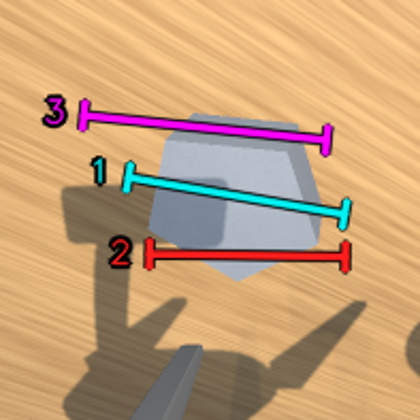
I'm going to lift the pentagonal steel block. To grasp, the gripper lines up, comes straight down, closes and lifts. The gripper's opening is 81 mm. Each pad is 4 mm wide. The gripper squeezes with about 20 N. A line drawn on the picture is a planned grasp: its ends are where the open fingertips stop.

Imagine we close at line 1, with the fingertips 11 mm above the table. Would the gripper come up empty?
No.
